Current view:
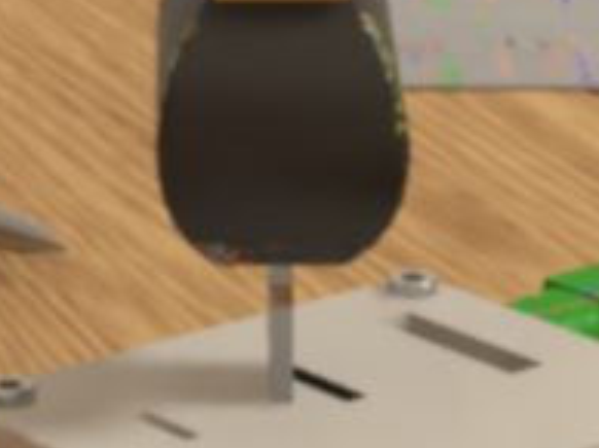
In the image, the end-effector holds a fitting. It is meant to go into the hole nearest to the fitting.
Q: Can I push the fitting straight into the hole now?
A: No. Swing the fitting's tail end 7 degrees away from the camera, pivoting on its tip. Turn it 37 degrees counterclockwise, as seen from its tail end. Shift the fitting 4.2 mm right and 0.8 mm away from the camera. Then slide it straight in.

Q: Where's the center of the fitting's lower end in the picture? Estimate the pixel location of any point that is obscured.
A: (280, 377)

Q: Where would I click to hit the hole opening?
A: (317, 382)

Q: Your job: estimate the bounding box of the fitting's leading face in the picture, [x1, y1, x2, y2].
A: [268, 352, 293, 403]

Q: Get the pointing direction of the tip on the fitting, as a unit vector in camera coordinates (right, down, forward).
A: [-0.03, 0.85, 0.52]

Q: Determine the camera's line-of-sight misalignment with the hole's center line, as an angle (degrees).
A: 70 degrees

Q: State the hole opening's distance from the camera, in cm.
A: 40.4 cm

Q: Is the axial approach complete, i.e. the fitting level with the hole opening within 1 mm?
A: yes

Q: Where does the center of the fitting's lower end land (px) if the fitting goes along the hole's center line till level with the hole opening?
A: (280, 384)

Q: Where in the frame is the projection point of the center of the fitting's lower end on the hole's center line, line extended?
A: (317, 375)
